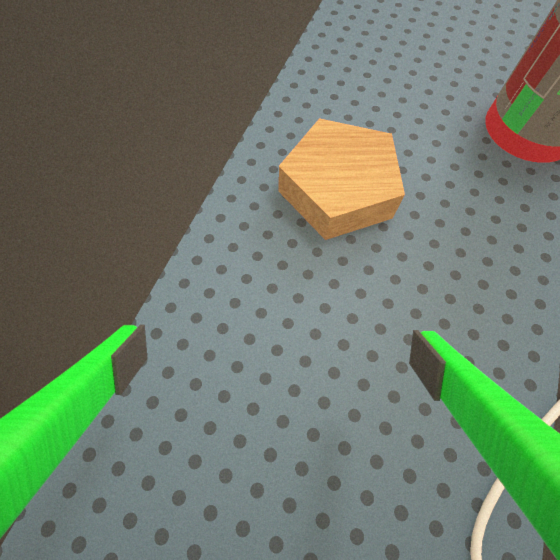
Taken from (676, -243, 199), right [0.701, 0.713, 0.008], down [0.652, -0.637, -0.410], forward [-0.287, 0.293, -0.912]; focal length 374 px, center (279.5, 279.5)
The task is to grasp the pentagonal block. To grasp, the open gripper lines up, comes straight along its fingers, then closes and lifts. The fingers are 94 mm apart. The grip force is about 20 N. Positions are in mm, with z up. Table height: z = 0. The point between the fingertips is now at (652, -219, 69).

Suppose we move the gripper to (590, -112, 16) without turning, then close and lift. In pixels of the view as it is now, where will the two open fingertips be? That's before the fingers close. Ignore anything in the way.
(255, 174) and (407, 177)

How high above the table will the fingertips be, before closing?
16 mm

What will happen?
It's held firmly, and lifts cleanly.
